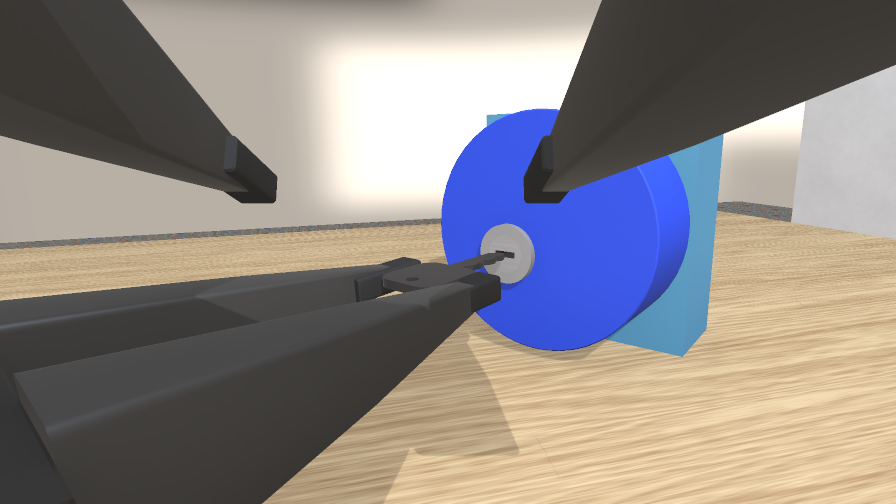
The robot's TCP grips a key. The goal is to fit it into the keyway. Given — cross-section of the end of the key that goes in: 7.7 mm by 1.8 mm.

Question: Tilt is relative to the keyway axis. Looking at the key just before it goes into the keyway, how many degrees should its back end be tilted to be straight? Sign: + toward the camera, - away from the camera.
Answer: +5°

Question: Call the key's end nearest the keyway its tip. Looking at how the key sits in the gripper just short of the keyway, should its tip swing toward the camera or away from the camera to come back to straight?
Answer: Its tip should swing 5° away from the camera.

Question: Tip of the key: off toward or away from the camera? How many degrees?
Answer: Toward, 5°
